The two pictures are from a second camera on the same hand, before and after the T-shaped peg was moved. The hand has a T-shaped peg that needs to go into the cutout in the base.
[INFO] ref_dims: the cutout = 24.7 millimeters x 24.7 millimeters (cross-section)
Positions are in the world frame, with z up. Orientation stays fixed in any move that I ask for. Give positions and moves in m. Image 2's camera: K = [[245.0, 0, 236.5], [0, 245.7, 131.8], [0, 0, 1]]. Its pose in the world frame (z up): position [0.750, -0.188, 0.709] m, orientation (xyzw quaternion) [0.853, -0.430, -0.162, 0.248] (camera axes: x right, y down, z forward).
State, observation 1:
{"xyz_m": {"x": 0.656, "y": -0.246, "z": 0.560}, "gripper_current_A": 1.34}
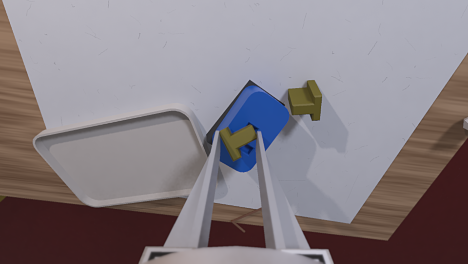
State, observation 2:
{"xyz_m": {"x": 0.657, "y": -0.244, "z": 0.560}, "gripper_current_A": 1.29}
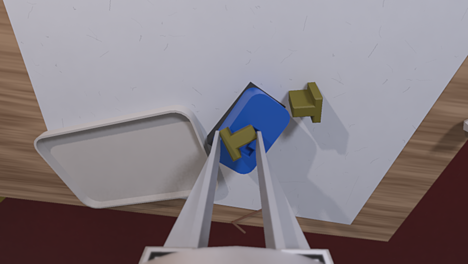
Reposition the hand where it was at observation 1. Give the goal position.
{"x": 0.656, "y": -0.246, "z": 0.560}
